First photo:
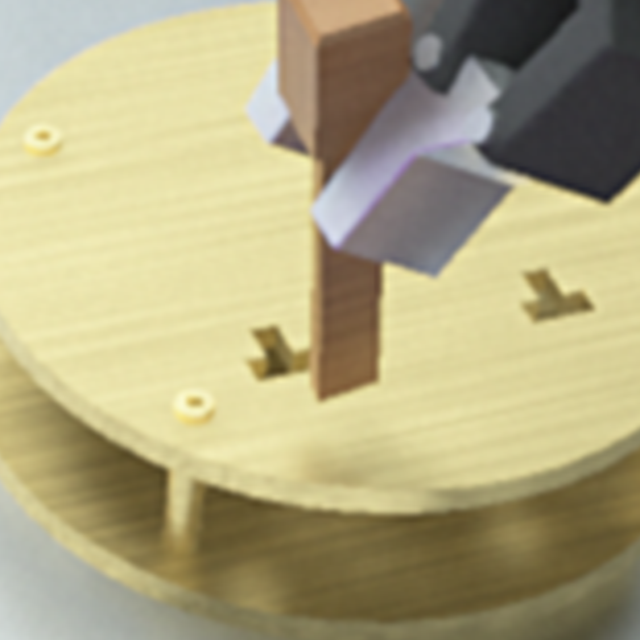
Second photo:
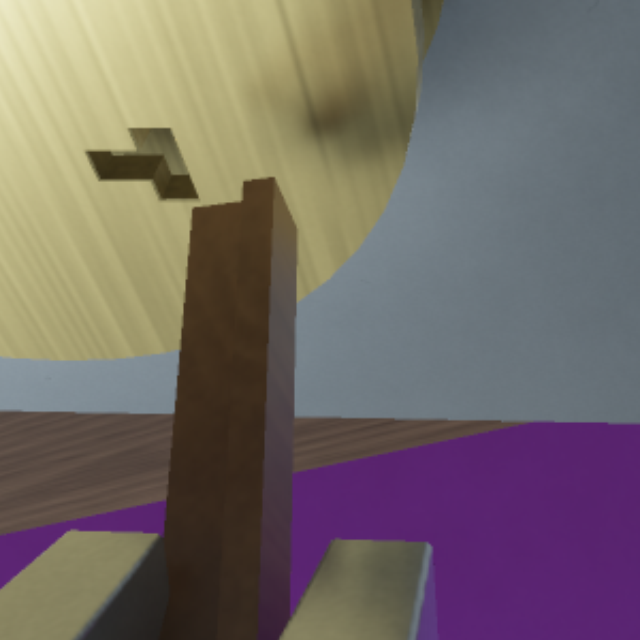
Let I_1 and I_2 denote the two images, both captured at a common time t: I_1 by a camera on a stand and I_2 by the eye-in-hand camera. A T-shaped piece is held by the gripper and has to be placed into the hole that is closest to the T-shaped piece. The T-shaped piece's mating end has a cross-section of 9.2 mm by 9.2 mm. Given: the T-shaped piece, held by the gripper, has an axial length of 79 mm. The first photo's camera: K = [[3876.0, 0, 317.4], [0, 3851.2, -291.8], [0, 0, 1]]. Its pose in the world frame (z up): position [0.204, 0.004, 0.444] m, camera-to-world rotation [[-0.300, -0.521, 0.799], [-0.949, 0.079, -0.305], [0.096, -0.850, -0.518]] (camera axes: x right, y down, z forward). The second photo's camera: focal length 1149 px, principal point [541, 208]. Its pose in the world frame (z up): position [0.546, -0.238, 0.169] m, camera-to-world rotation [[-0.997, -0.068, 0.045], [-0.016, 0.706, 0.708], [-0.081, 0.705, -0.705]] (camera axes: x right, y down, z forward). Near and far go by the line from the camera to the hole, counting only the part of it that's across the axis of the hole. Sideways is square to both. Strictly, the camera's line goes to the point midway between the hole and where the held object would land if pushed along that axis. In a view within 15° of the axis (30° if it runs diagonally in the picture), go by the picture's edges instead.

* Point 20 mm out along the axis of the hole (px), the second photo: [71, 305]
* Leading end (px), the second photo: [241, 210]
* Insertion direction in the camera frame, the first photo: [-0.10, 0.85, 0.52]
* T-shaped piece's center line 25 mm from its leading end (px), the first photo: [338, 256]
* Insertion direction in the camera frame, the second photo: [0.08, -0.70, 0.70]
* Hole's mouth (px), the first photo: [278, 350]
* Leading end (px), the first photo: [336, 367]
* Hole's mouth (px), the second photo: [138, 166]
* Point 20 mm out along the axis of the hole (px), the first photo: [291, 241]

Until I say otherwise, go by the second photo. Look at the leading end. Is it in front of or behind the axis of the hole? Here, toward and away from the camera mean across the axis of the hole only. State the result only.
In front

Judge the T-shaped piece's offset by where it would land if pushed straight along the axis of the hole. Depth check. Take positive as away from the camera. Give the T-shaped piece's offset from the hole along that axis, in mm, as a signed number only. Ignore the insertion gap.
-9.3

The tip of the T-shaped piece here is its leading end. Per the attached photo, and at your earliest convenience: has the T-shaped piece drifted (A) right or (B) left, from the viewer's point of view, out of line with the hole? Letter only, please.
A

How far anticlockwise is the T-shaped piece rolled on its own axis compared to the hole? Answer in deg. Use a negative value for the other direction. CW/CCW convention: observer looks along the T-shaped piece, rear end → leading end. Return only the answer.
0

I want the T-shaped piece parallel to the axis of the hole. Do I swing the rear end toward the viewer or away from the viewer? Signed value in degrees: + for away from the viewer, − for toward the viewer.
-3

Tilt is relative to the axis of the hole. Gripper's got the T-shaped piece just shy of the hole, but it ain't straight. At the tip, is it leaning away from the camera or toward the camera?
Toward
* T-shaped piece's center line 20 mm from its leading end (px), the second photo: [231, 385]
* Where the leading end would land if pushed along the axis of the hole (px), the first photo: [330, 414]
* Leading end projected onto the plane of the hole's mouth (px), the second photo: [262, 153]
